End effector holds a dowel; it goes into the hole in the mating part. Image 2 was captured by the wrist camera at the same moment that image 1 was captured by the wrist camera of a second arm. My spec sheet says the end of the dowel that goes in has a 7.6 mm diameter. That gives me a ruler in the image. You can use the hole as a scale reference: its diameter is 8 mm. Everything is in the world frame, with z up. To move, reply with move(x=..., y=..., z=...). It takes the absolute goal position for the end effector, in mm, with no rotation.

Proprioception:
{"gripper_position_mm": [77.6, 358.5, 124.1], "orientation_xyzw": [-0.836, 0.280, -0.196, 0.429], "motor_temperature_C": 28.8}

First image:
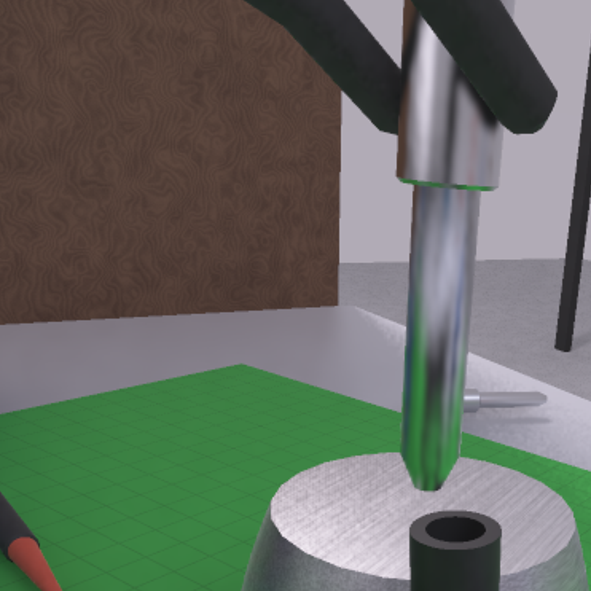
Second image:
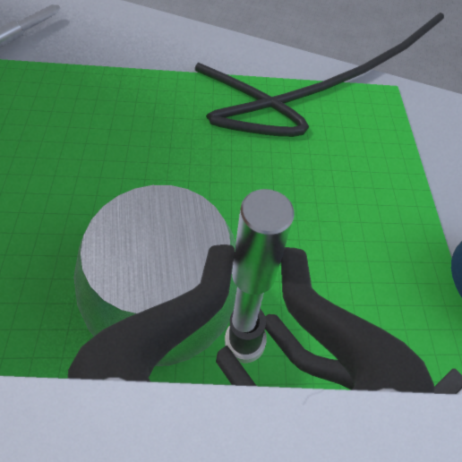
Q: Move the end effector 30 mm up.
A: move(x=77.6, y=358.5, z=154.1)
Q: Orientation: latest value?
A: [-0.836, 0.280, -0.196, 0.429]
